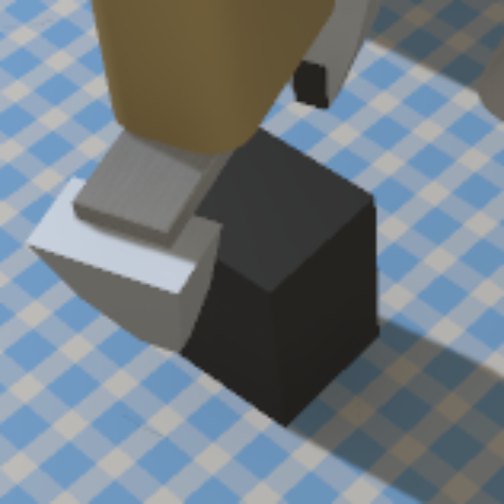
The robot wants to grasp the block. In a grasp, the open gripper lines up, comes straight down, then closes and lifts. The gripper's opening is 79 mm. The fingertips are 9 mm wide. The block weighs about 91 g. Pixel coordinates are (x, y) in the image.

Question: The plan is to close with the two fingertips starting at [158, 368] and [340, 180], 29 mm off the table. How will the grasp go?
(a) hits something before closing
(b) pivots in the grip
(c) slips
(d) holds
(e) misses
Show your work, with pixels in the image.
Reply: Way in: clear.
The fingers overlap it by 30 mm from their tips.
Width at the pads: 40 mm
Once gripped, the pads press on it head-on.
Weight: about 91 g
Center of mass: [266, 276], 5 mm horizontally from the middle of where it's gripped
The pads can hold that.
Answer: d
